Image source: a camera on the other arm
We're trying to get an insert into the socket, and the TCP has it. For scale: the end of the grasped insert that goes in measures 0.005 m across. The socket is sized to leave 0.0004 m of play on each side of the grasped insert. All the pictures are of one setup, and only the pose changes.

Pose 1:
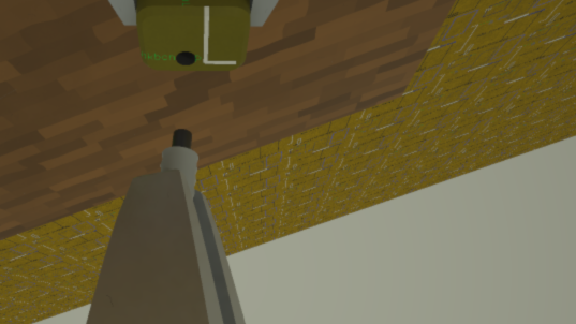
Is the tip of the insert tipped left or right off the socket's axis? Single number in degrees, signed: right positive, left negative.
6
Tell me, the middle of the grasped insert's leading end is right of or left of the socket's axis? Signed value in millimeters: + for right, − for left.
-0.8
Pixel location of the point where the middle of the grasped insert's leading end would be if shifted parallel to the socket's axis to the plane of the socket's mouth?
[183, 51]

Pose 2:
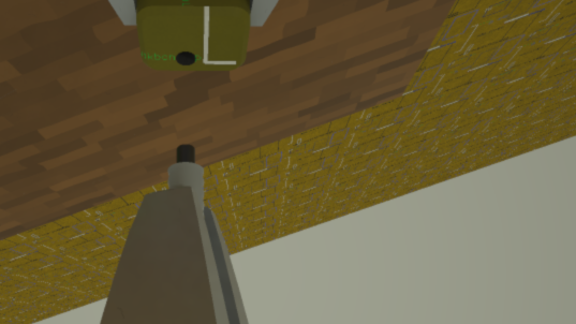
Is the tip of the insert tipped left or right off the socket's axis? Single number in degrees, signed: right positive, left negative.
0
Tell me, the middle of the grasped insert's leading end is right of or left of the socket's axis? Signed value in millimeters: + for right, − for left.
0.0
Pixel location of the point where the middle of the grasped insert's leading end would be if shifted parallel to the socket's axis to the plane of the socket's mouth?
[185, 58]

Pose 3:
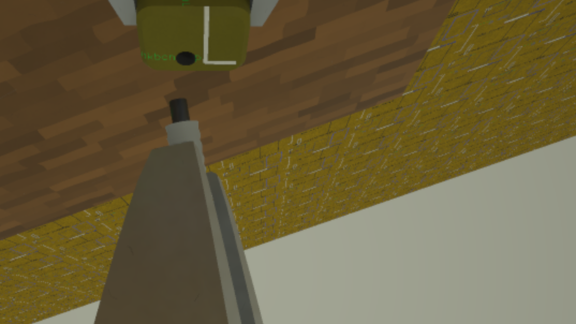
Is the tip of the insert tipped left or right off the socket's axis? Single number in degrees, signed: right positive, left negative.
-10
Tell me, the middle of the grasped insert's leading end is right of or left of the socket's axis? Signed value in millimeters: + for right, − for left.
-2.2
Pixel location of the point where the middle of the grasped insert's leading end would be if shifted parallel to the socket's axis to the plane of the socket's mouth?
[177, 61]

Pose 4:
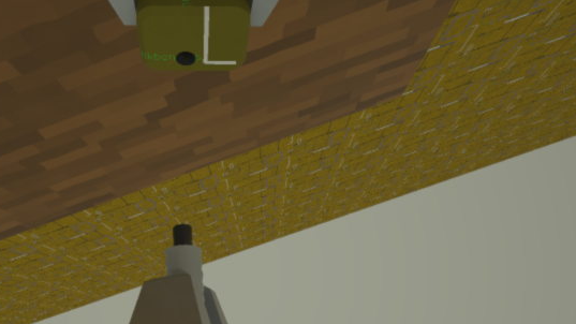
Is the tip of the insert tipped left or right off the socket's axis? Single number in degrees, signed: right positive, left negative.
-3
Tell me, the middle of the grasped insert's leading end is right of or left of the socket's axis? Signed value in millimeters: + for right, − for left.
-0.9
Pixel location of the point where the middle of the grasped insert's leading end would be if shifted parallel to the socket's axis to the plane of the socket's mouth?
[182, 66]

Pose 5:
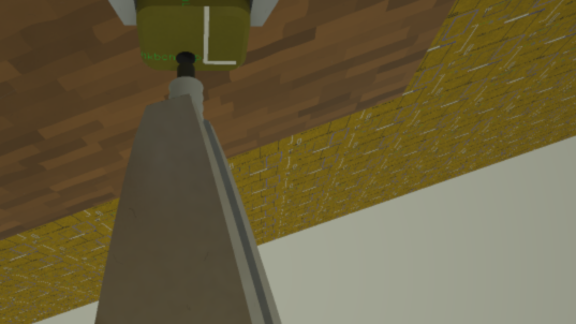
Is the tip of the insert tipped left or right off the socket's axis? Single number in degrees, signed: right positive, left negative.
0
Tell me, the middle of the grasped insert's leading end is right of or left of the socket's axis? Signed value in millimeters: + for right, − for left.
0.0
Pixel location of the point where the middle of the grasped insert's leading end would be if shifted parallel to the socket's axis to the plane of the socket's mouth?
[186, 59]

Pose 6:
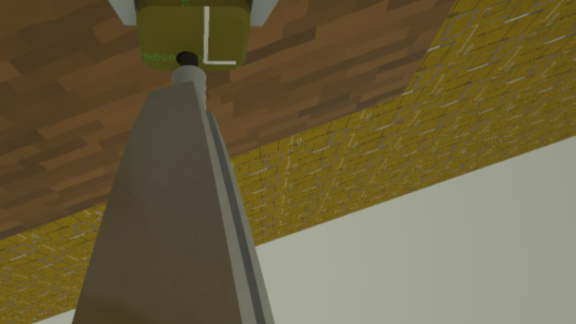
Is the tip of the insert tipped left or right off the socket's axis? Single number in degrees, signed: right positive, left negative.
1
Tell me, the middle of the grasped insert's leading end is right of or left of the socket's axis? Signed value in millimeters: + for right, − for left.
1.0
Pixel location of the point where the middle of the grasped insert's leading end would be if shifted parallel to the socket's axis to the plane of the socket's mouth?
[189, 57]

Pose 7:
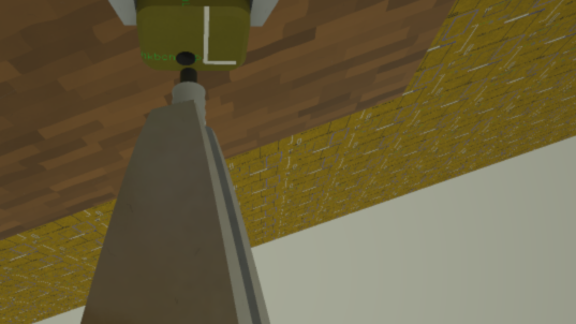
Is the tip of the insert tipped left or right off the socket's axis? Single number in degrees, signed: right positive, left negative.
0
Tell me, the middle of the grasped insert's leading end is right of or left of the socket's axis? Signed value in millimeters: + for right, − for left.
0.8
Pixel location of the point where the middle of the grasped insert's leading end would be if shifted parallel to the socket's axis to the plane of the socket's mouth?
[188, 65]
